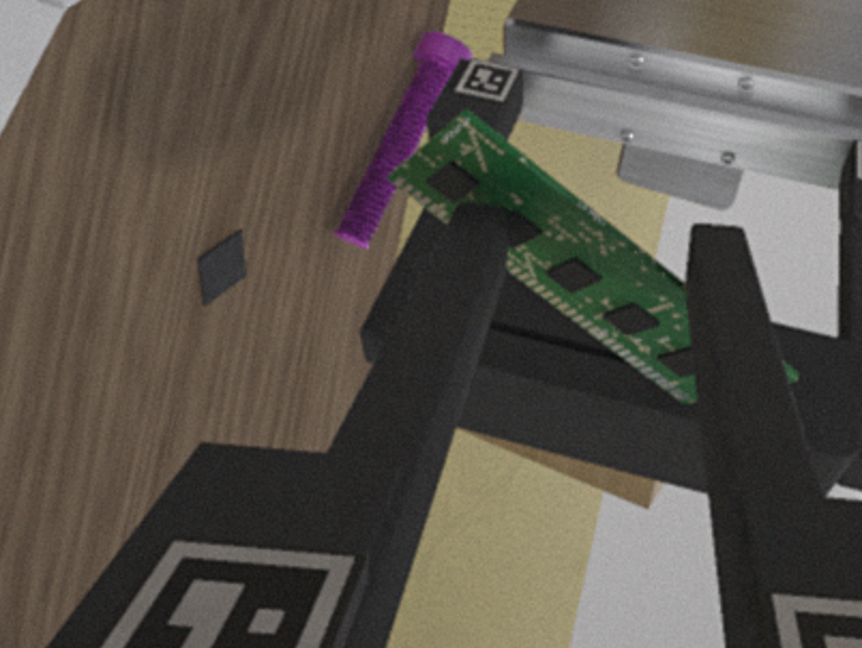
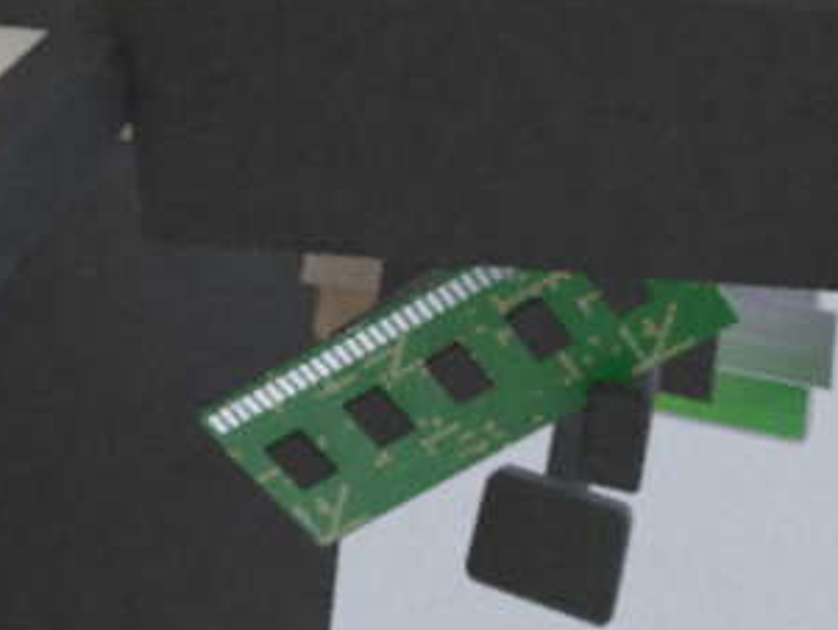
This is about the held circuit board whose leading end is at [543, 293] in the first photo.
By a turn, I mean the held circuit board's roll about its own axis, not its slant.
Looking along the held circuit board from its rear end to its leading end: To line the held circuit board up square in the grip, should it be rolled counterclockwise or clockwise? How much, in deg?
21° counterclockwise
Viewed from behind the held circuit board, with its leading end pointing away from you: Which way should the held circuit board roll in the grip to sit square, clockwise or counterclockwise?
counterclockwise
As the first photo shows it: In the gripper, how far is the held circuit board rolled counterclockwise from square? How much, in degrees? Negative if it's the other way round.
-21
